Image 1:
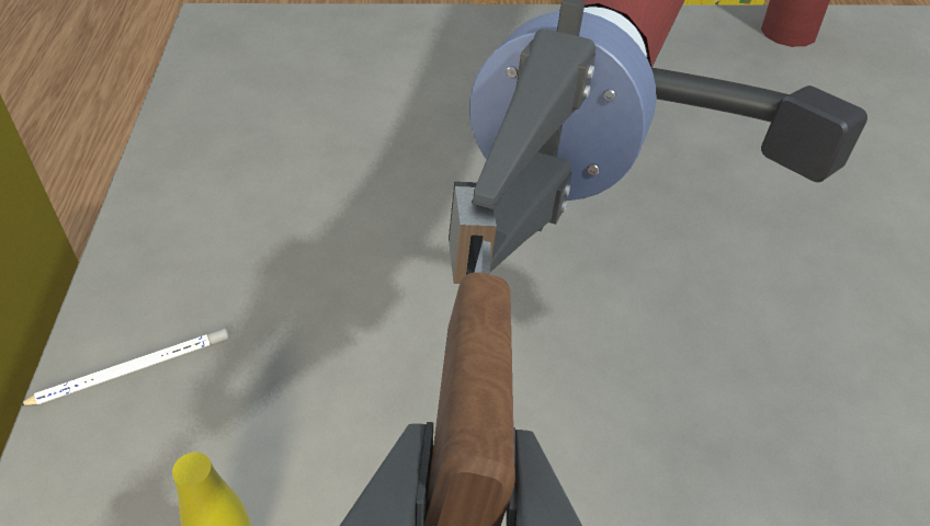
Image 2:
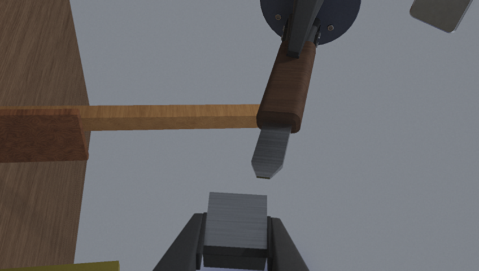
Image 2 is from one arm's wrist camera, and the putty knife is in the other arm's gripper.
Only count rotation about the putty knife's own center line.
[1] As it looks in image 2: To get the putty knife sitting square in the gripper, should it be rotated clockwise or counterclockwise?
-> clockwise
